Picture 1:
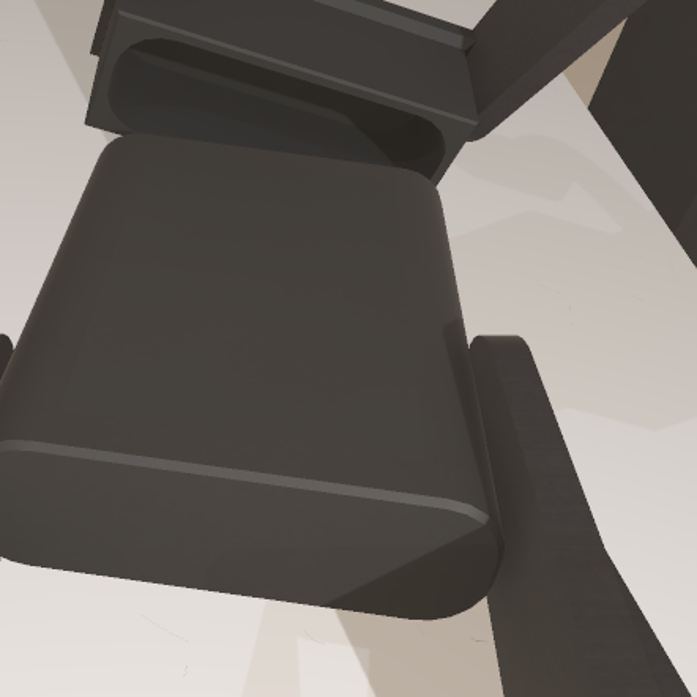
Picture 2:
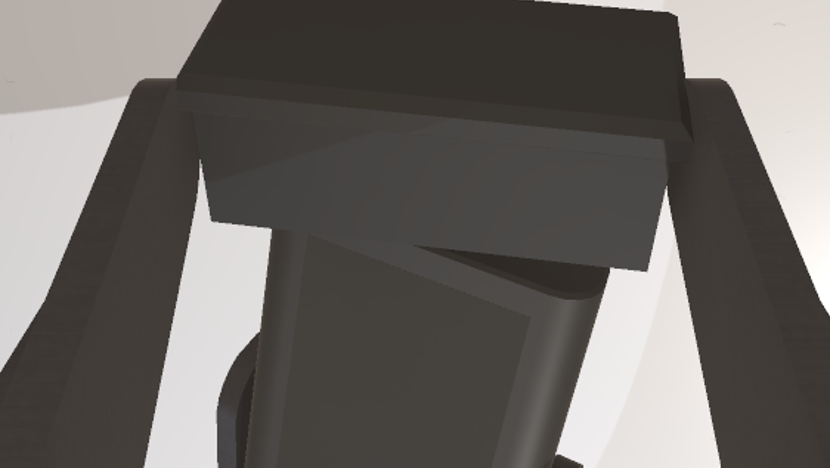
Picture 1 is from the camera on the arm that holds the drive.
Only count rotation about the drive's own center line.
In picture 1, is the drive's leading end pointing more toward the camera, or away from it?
Away
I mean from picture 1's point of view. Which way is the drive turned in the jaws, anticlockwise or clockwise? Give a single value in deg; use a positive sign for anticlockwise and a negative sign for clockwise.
-6
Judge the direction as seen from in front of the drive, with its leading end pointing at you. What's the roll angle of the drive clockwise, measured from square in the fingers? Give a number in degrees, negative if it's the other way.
-6
